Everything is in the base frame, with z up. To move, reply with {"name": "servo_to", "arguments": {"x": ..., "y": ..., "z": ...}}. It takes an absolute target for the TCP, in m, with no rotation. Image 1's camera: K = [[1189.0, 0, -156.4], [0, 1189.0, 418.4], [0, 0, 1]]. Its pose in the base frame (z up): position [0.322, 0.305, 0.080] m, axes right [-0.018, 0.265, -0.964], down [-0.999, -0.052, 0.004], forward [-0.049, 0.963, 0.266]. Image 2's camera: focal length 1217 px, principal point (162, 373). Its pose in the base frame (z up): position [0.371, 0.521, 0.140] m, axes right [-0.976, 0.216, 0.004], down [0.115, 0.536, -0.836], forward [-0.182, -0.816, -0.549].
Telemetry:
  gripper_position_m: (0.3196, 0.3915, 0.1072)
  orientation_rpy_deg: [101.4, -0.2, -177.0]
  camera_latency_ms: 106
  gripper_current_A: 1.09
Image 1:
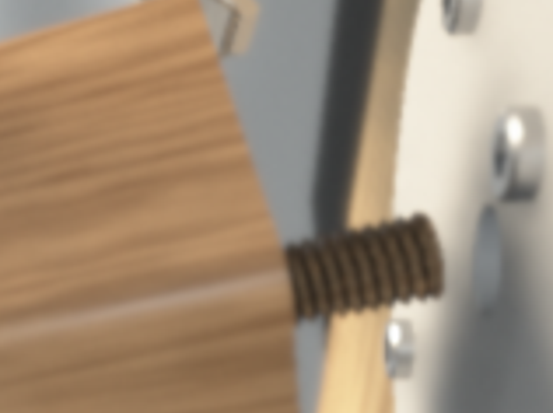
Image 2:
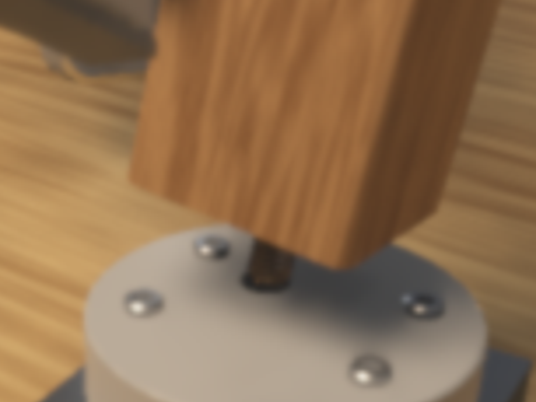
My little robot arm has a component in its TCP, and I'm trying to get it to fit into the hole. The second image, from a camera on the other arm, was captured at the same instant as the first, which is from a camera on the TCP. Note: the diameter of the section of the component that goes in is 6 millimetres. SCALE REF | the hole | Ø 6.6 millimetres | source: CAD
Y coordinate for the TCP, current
0.3915
